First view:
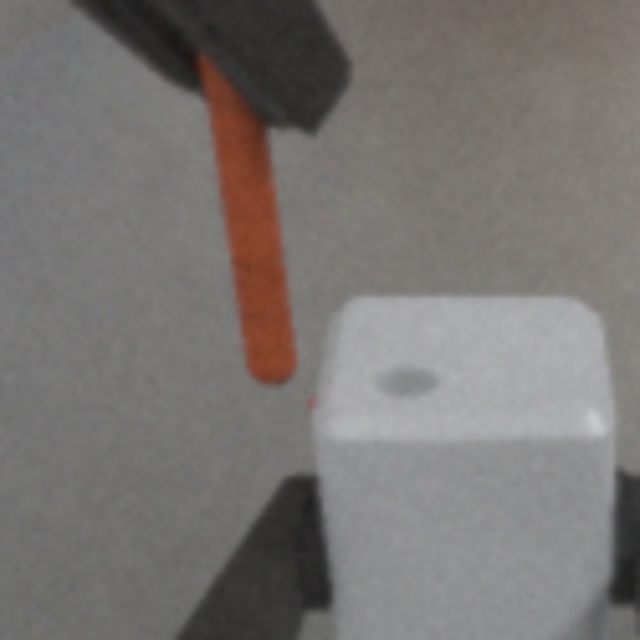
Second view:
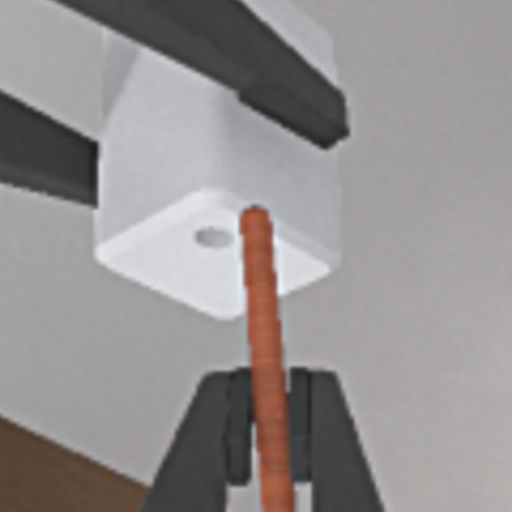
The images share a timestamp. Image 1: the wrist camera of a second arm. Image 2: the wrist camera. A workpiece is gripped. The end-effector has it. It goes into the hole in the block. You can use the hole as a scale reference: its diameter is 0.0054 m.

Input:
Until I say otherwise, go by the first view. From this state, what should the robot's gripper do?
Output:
Swing the workpiece's back end 4 degrees towards the camera, pivoting on its tip. Shift the workpiece 10.8 mm right and 1.6 mm away from the camera. Then push it straight in.
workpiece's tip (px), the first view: (274,384)
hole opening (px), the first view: (407,381)
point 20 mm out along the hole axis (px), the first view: (390,151)
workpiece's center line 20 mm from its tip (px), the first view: (240,138)
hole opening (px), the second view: (214,238)
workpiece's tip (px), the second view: (254,208)
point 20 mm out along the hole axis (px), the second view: (213,375)
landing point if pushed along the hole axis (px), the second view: (254,198)
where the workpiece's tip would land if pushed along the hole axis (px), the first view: (276,398)

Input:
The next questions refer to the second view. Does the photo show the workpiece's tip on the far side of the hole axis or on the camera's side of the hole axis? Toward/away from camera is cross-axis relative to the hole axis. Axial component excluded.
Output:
camera's side

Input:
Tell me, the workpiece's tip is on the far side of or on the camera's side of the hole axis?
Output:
camera's side
